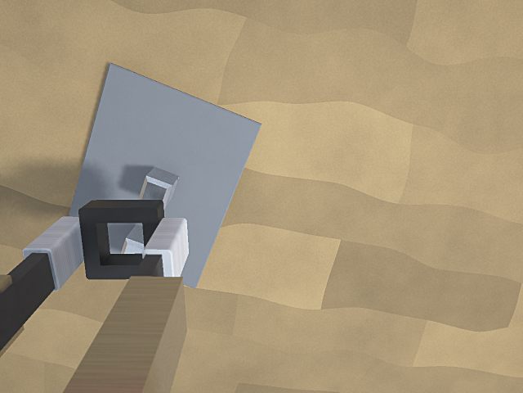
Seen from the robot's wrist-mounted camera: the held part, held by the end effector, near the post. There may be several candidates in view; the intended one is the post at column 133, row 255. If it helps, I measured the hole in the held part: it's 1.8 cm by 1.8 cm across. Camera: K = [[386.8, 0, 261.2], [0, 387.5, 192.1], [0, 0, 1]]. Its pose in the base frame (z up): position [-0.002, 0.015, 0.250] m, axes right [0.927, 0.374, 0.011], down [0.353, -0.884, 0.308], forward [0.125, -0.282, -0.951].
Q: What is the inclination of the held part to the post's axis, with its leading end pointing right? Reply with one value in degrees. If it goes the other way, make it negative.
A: -1
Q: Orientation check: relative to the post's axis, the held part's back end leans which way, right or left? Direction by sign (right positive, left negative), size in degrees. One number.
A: 1
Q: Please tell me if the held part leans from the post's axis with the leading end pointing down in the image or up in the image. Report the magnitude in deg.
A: Down, 3°
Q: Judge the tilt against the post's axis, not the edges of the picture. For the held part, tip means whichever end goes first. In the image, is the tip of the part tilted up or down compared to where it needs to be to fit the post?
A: down
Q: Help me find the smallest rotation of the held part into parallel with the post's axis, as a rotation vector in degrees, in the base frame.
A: [4, 0, 0]
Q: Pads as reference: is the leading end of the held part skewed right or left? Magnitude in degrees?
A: Left, 2°
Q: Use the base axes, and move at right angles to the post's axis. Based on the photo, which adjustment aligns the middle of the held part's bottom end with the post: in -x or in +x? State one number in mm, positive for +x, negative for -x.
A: 0.0
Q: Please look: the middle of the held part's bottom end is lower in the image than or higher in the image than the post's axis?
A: Higher
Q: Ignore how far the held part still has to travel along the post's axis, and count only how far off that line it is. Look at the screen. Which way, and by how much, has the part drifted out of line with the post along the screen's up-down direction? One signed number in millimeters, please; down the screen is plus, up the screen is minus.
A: -26.3 mm
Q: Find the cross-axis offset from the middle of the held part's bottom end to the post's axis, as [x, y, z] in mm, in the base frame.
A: [0.0, -28.4, 0.0]
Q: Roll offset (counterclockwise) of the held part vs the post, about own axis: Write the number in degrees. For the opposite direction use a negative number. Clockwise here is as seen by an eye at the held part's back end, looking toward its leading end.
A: 22
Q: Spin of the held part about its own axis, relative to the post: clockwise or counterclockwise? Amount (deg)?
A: Counterclockwise, 22°
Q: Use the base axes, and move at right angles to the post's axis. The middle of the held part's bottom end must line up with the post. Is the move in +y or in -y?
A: -y
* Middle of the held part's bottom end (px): (129, 234)
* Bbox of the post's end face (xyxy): [122, 244, 145, 266]
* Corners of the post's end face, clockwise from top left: (127, 244), (145, 250), (140, 266), (122, 259)
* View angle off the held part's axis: 26°
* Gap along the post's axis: 31.9 mm
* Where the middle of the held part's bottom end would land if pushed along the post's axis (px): (149, 208)
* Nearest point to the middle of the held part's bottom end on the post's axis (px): (112, 288)
